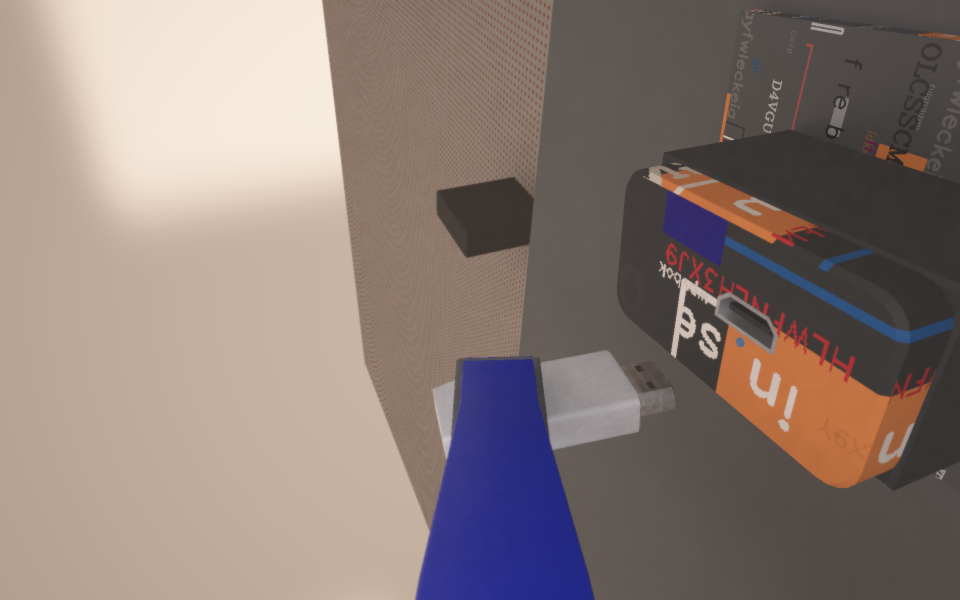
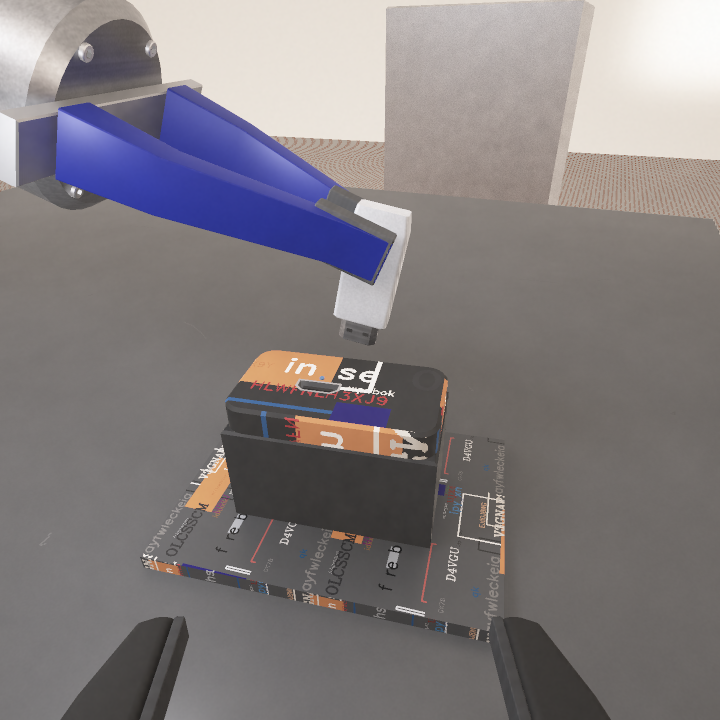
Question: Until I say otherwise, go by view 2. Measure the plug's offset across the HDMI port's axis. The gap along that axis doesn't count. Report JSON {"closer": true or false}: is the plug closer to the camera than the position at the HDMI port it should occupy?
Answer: {"closer": false}
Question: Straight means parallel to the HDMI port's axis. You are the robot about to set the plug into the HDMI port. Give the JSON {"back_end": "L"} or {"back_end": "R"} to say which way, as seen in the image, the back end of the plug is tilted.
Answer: {"back_end": "R"}
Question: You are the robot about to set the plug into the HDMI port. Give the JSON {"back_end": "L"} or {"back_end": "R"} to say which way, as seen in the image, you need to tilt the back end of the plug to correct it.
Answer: {"back_end": "L"}
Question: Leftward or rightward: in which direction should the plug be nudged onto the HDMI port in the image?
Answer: Leftward
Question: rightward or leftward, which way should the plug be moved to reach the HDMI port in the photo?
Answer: leftward
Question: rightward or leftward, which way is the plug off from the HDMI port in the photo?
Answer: rightward
